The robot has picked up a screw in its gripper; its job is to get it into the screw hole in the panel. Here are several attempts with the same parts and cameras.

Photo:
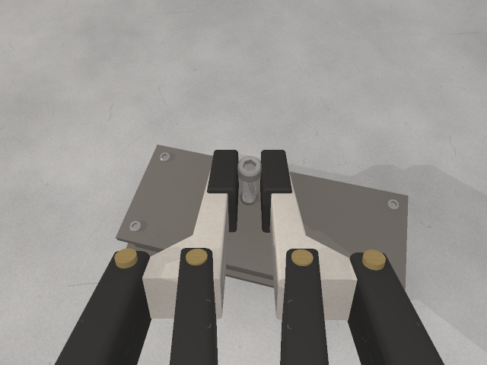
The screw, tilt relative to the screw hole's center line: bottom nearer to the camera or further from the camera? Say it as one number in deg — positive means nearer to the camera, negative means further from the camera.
0
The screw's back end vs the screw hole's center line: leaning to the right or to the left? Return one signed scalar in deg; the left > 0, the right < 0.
0
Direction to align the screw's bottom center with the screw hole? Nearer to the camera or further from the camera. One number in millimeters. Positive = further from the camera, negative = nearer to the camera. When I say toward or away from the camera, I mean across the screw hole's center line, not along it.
+1
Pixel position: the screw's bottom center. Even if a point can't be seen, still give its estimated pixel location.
(249, 197)
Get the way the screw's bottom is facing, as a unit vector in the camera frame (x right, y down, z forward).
[0.00, 0.50, 0.87]
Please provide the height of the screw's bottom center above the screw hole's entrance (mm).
2

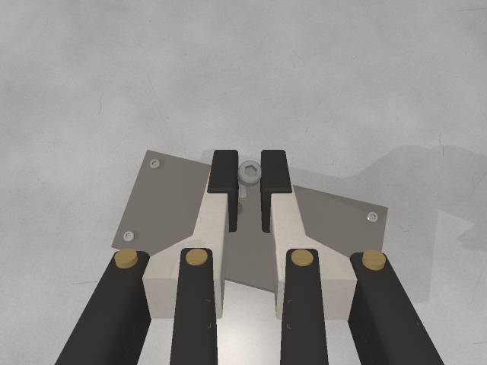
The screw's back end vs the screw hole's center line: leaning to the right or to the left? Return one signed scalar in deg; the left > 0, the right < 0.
-8
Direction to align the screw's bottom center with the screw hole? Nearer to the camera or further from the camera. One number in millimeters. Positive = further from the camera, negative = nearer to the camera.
-3
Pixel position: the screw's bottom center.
(241, 191)
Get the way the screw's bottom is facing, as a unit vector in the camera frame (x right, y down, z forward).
[-0.13, 0.32, 0.94]
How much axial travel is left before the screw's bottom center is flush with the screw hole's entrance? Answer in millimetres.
Hard to tell from nearly end-on: roughly 6 to 22 mm. A side view would help.
